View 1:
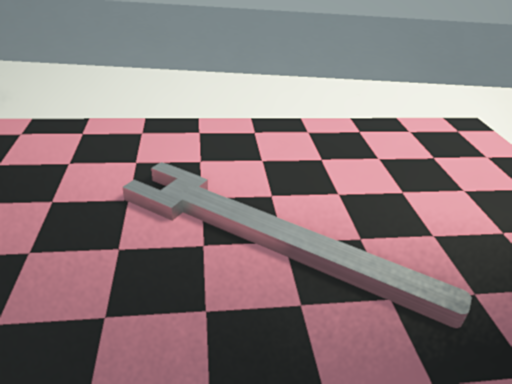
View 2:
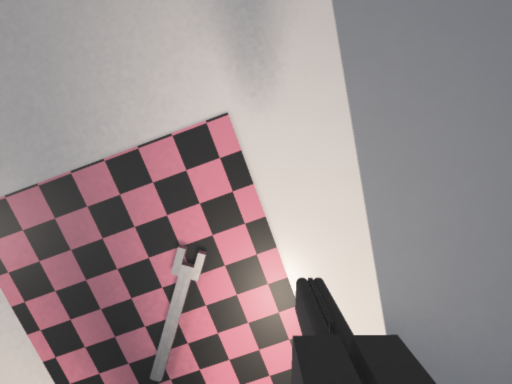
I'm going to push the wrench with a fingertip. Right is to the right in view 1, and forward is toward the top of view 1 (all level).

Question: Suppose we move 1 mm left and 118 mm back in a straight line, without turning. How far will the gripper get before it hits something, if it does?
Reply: All the way
